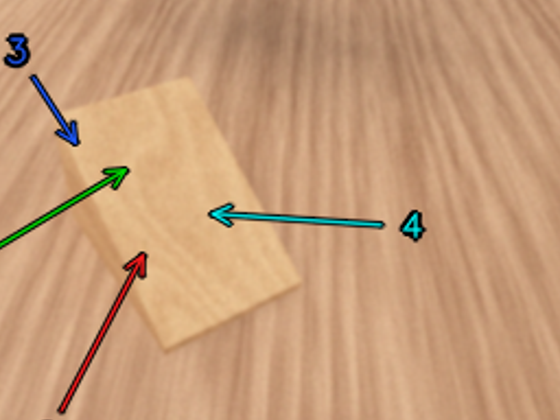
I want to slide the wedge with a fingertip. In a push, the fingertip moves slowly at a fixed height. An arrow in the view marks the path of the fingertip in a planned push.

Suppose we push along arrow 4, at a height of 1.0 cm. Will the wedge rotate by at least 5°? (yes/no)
yes
